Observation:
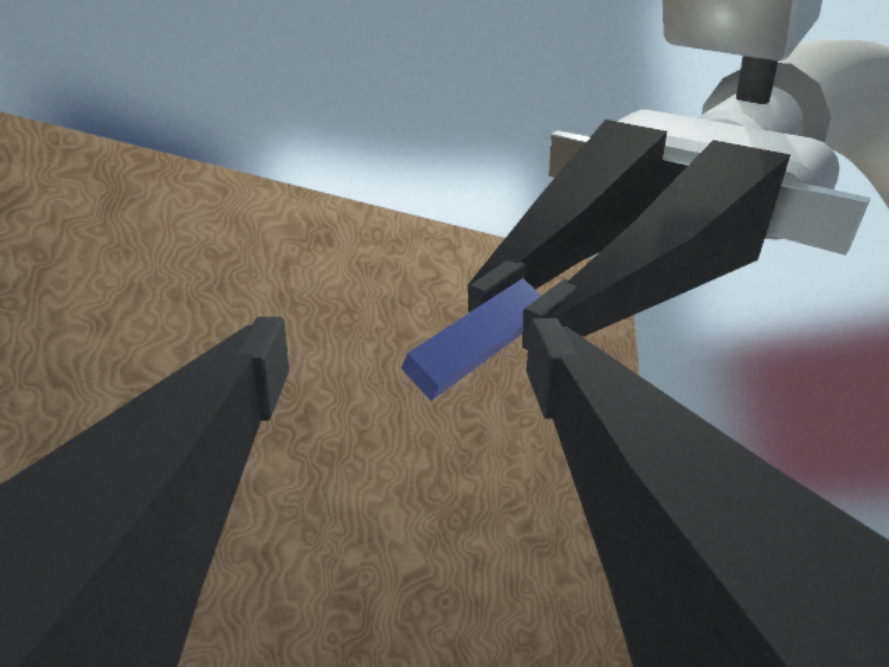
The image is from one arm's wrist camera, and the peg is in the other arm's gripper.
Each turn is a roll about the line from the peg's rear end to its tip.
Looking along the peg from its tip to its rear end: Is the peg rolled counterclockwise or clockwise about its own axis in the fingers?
Clockwise

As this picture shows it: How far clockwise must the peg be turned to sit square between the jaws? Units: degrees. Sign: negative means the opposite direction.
-26
